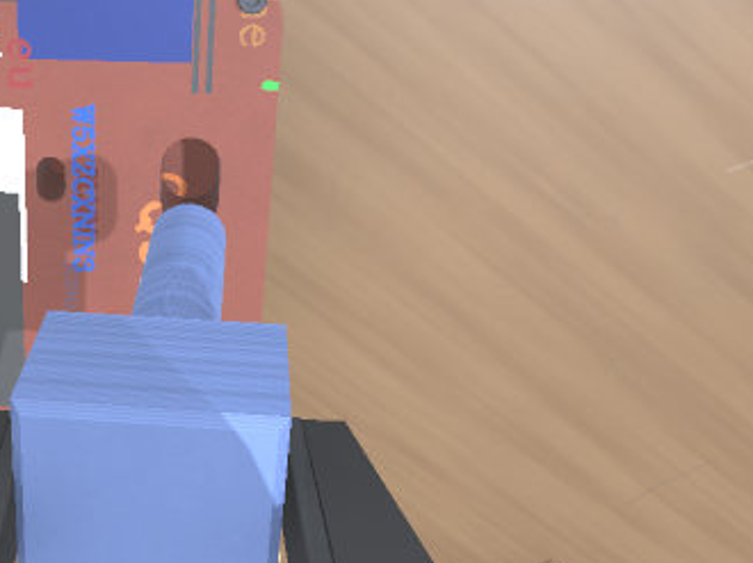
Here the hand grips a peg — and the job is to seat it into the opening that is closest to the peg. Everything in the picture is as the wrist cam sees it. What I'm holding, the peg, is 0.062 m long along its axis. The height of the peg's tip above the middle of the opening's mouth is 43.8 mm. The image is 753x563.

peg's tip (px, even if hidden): x=188, y=258
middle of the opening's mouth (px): x=190, y=183
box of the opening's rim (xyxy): [160, 138, 220, 227]
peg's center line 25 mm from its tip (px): x=175, y=337
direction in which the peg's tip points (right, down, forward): [0.11, -0.42, 0.90]
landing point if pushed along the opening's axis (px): x=189, y=166
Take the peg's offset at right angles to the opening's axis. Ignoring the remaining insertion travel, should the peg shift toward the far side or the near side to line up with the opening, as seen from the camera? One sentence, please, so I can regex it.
It should shift toward the far side.
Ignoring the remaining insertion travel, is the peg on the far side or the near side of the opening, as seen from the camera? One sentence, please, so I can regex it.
It is on the near side.
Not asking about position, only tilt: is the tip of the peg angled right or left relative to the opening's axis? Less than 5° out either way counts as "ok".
ok
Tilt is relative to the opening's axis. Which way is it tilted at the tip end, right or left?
right
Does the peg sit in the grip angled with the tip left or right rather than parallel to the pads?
right
